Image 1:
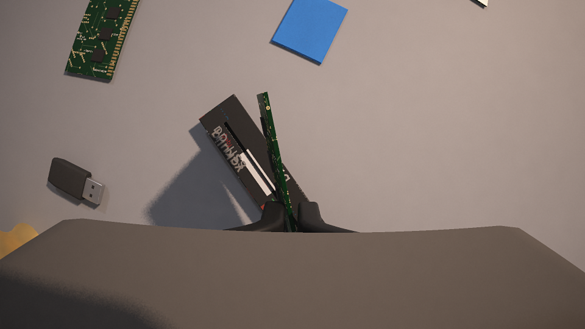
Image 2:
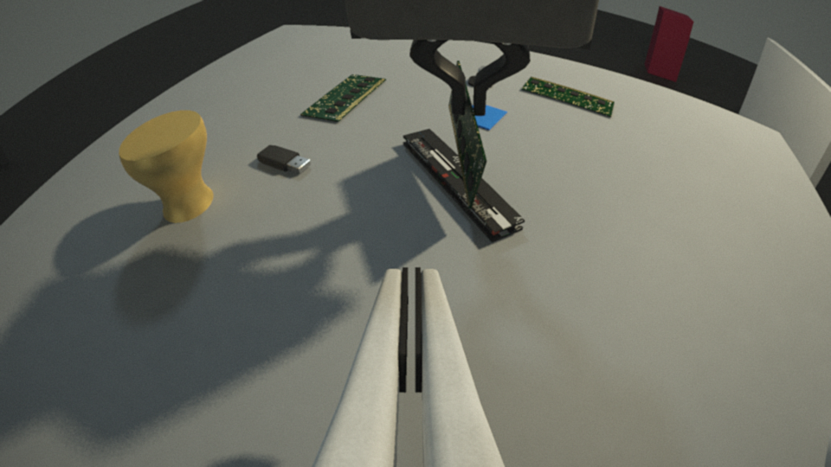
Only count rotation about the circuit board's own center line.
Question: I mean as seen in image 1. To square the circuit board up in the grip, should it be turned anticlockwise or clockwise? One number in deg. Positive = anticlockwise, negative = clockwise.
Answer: -12
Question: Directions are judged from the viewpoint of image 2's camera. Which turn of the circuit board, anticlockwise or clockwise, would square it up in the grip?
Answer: clockwise
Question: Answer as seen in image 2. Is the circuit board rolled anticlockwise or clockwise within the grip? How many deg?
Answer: anticlockwise, 12 deg
